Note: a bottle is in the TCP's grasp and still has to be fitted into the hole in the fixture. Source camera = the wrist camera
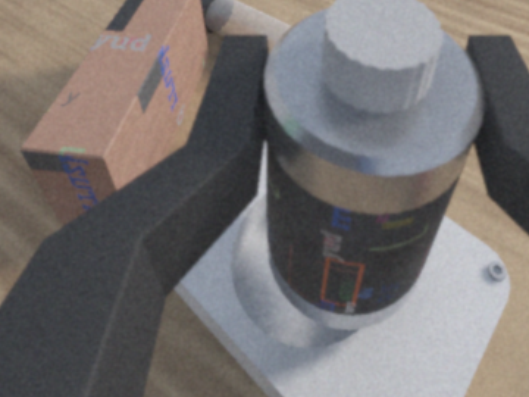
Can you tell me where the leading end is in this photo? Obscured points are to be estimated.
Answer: [344, 240]
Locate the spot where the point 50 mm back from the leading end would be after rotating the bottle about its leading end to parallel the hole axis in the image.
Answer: [354, 134]
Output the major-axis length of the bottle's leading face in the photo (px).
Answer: 149 px
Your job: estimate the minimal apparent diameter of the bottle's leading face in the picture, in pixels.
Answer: 139 px
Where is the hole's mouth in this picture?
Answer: [312, 251]
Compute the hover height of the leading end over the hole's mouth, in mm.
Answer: 9 mm
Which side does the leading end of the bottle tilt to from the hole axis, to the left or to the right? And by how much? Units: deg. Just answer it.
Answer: left, 3°
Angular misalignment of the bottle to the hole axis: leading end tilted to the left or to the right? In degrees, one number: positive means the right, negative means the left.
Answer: -3
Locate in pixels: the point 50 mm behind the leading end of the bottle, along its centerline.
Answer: [363, 136]
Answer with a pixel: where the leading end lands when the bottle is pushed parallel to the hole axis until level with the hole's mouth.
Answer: [343, 254]
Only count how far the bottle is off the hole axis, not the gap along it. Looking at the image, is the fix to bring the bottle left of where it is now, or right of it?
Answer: The fix is to bring it left.
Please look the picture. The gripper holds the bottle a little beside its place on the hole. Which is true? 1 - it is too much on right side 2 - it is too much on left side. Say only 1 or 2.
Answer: 1
